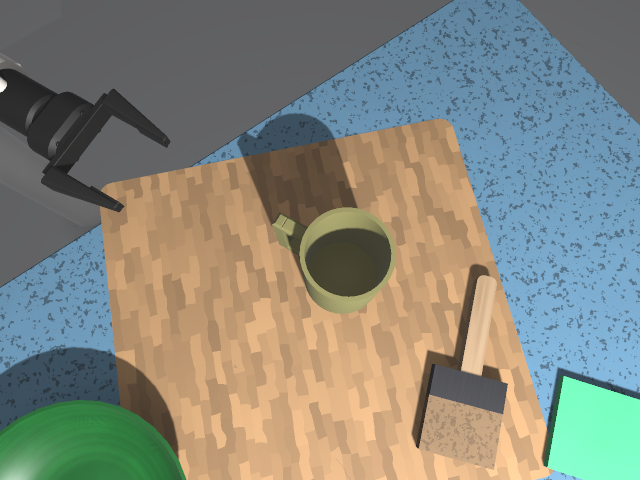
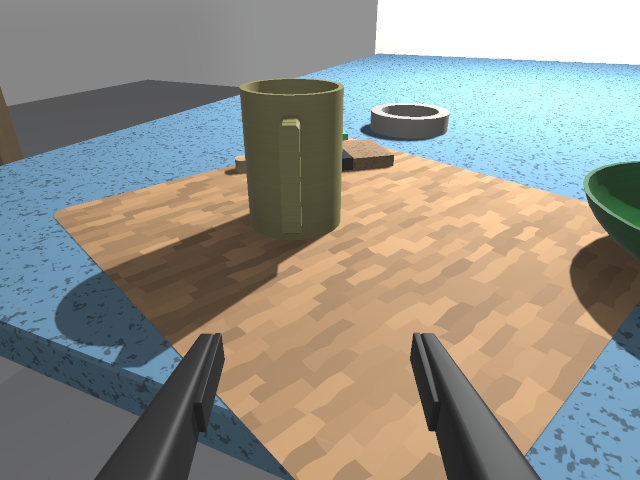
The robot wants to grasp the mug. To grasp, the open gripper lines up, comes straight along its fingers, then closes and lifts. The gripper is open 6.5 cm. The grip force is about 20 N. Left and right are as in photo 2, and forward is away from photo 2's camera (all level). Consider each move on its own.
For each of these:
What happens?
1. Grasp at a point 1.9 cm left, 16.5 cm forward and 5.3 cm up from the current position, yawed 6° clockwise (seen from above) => It slips out as the fingers close.
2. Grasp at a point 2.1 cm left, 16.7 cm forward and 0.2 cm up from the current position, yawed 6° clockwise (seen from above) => It's held firmly, and lifts cleanly.
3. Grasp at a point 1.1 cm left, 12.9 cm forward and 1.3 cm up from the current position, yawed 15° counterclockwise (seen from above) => The fingers miss it, and close on air.
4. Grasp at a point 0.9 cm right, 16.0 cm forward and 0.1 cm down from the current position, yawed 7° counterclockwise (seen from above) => A finger hits the mug on the way in.
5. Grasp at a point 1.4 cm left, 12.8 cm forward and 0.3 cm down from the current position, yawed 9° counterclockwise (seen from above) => The fingers miss it, and close on air.
